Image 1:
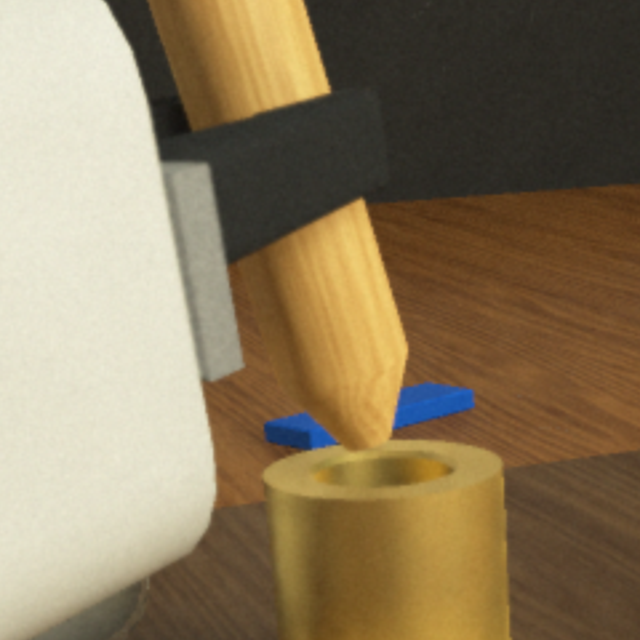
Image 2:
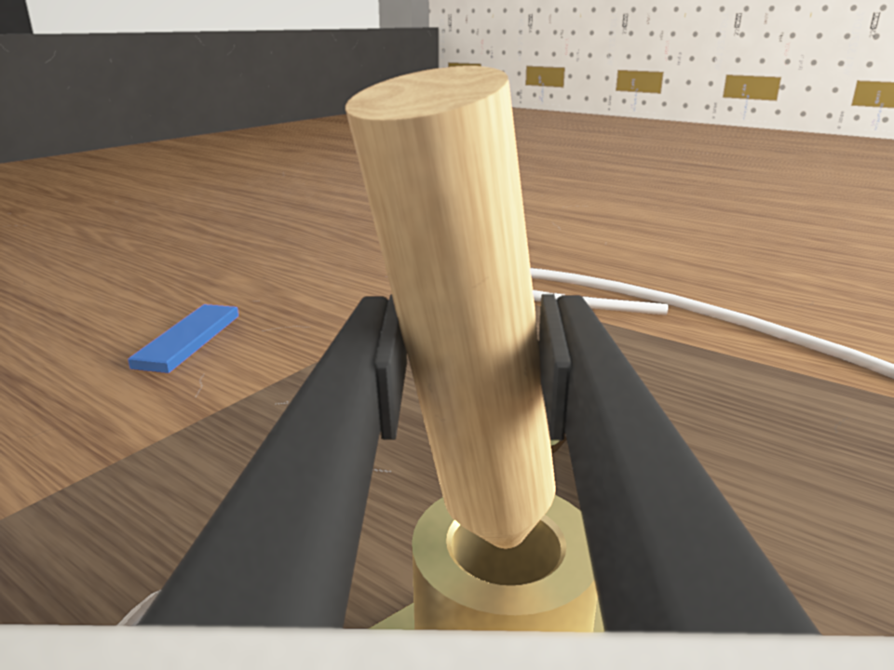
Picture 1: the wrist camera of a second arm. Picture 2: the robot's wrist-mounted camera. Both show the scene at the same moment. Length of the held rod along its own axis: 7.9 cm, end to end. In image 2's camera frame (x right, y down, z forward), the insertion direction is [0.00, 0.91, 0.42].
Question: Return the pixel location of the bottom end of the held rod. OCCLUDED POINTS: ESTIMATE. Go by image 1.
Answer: (368, 442)
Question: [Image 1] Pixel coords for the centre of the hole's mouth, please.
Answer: (383, 468)
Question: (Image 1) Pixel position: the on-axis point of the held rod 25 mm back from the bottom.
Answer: (313, 271)
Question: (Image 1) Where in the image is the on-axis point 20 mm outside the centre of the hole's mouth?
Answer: (373, 328)
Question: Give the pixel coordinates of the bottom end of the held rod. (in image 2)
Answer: (506, 533)
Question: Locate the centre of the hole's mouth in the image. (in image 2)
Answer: (506, 541)
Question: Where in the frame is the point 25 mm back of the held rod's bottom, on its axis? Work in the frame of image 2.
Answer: (488, 431)
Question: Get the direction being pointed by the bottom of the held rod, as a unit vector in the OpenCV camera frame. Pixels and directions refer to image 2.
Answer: [0.17, 0.81, 0.56]
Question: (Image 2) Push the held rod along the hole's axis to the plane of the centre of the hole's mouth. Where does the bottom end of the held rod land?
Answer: (505, 552)
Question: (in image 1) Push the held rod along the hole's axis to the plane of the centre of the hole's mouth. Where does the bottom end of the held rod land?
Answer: (370, 472)
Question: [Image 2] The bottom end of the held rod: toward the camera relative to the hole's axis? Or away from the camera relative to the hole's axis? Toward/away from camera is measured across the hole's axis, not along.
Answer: Toward
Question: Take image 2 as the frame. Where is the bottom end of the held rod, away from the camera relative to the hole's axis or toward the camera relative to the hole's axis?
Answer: Toward
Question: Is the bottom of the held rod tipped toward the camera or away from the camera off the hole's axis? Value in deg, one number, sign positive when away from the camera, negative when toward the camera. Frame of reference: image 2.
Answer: 11
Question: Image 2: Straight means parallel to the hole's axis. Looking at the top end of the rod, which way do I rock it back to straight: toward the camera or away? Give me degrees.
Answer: Away from the camera, 11°
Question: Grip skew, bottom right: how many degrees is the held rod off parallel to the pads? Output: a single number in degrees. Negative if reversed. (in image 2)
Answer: 8
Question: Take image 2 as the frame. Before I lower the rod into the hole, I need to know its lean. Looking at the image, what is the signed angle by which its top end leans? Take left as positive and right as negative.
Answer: 8°
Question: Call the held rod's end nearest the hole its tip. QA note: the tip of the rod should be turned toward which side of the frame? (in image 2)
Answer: Left
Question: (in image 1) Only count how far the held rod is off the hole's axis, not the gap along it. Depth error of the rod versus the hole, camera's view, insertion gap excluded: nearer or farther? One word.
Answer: nearer
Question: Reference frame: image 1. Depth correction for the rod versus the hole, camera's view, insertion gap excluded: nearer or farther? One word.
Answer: farther
